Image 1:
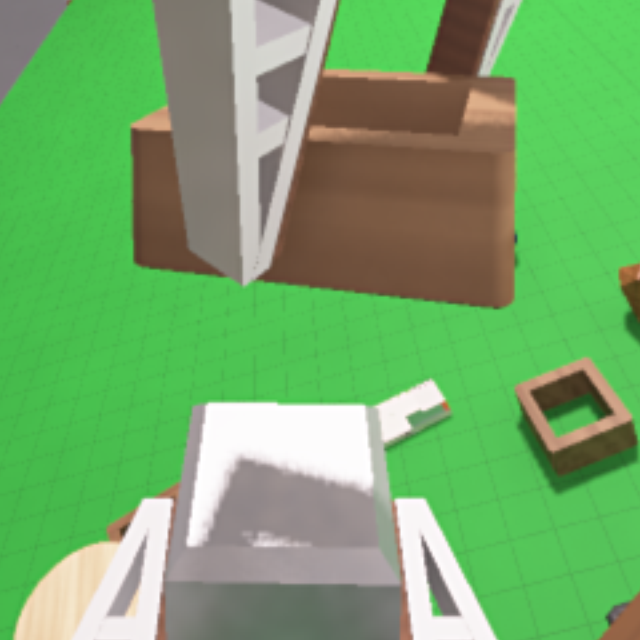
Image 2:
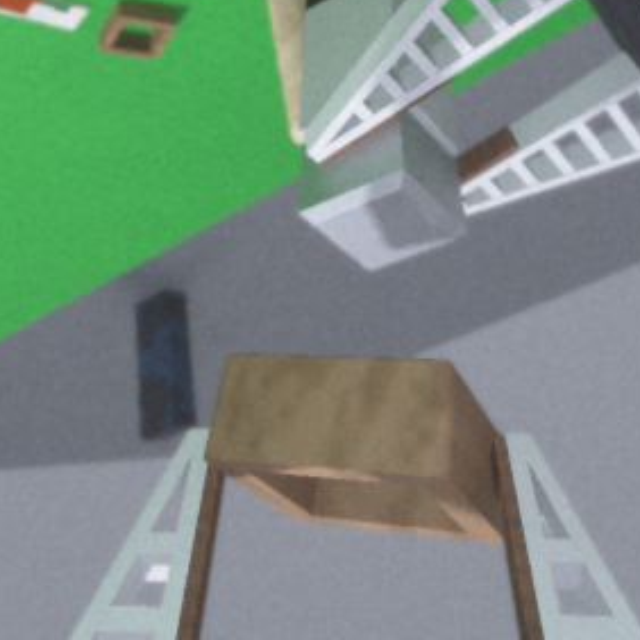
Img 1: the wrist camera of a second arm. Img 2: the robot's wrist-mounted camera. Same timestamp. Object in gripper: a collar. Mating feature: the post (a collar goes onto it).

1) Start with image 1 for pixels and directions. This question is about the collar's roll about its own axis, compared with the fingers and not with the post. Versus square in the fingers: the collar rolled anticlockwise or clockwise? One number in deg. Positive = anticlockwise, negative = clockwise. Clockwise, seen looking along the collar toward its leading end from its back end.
19

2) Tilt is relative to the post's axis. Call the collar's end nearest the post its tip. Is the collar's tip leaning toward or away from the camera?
It's leaning toward the camera.

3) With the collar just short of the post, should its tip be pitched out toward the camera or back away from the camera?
Back away from the camera

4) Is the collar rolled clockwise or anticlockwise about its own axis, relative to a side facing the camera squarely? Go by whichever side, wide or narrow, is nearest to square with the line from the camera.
Clockwise

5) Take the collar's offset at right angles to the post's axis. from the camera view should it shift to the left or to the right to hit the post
to the left

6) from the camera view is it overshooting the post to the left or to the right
to the right

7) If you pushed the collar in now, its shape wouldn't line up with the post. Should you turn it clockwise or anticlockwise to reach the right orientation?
Turn it anticlockwise.
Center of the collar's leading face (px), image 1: (347, 220)
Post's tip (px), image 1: (284, 468)
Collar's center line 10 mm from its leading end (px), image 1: (346, 119)
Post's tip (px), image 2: (384, 232)
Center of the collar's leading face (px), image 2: (370, 398)
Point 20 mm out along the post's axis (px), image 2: (390, 347)
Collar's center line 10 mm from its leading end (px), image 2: (362, 483)
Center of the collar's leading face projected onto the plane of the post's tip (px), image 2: (365, 216)
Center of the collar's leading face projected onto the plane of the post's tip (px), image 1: (341, 468)
